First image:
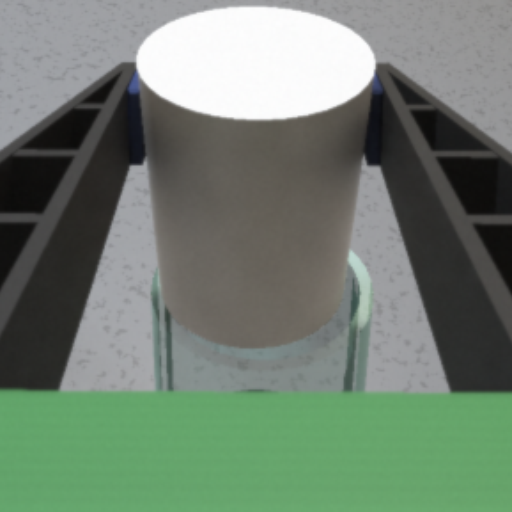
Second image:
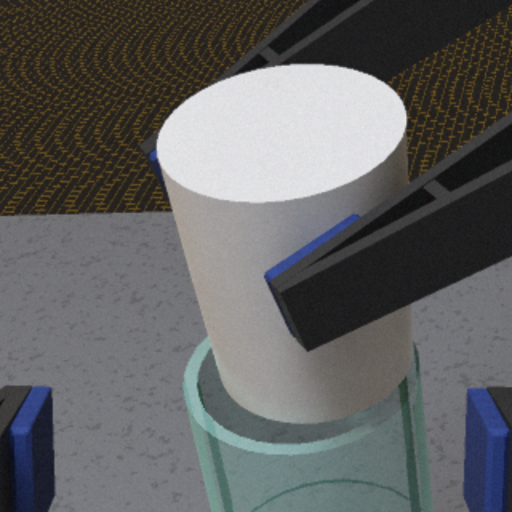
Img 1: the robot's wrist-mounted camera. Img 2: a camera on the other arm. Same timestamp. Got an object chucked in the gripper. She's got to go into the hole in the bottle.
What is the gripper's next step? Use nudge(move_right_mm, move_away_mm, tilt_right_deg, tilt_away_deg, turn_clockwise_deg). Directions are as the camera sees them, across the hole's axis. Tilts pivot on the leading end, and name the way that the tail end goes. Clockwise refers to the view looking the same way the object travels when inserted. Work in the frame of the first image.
nudge(1.6, 2.1, 0, 0, 0)
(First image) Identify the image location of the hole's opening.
(262, 285)
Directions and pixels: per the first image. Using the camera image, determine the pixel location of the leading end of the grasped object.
(252, 280)
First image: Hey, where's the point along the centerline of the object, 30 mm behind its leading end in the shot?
(254, 115)
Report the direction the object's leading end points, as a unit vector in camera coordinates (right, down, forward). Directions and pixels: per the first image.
[-0.01, 0.90, 0.43]
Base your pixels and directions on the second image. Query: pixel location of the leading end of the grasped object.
(315, 355)
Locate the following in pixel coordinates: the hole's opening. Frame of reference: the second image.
(300, 370)
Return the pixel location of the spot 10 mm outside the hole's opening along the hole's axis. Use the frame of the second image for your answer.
(291, 318)
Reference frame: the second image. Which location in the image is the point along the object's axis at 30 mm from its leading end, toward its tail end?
(289, 188)
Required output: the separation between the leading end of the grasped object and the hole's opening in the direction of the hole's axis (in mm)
3 mm
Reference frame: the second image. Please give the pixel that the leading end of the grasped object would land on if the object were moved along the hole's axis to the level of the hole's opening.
(317, 370)
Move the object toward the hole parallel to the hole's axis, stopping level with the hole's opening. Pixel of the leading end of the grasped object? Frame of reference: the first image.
(251, 294)
